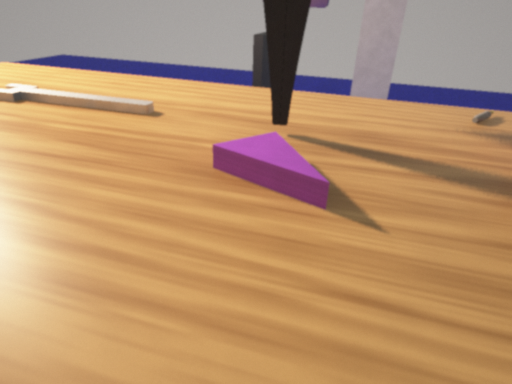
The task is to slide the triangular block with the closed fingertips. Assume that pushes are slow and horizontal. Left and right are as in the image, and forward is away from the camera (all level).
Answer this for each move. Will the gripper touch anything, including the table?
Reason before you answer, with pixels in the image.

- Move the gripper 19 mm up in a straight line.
Path of the gripper's tip: (279, 124) to (281, 100)
Height above the table: 7 mm to 26 mm
Nothing is in the way.
Answer: No.
